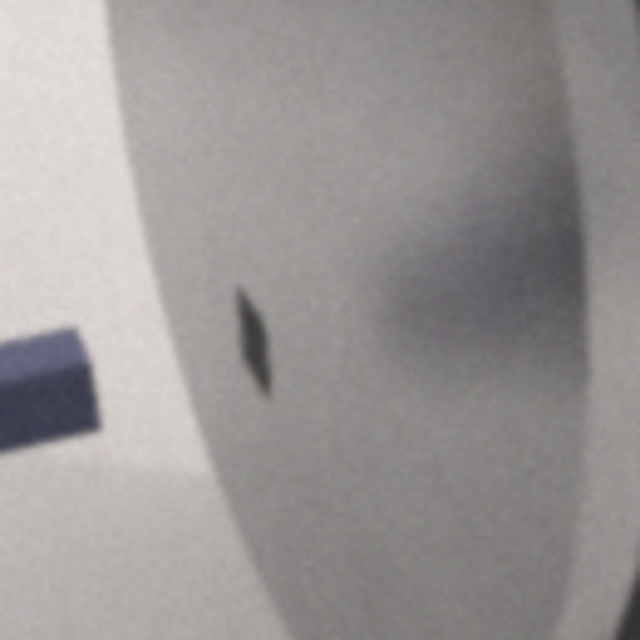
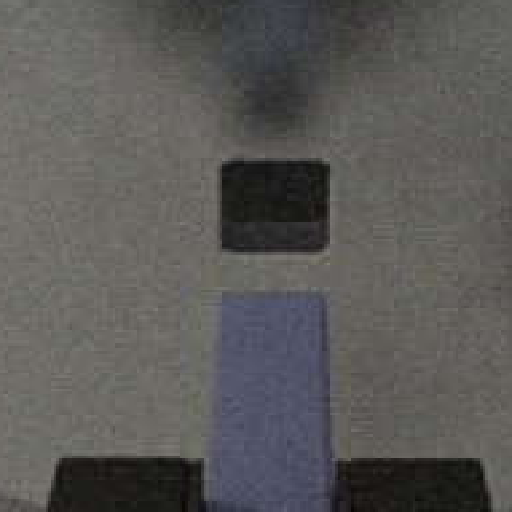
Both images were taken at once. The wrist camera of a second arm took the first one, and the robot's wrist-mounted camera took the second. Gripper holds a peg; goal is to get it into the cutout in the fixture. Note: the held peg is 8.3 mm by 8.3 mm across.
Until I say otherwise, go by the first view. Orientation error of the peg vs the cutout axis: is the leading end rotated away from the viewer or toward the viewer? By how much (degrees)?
0°

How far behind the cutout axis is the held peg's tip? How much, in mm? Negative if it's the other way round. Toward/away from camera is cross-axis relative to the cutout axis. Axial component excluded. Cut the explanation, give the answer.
0.1
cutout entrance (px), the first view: (253, 344)
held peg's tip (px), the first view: (89, 377)
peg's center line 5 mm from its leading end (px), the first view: (40, 388)
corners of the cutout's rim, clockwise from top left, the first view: (235, 283), (265, 325), (271, 406), (242, 360)
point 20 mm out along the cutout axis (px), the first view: (64, 387)
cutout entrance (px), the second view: (275, 209)
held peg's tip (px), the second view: (271, 336)
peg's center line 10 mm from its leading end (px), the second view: (270, 426)
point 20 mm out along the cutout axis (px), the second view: (275, 362)
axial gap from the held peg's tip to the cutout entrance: 17.3 mm
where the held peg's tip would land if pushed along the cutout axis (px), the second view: (272, 206)
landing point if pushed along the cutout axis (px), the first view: (252, 340)
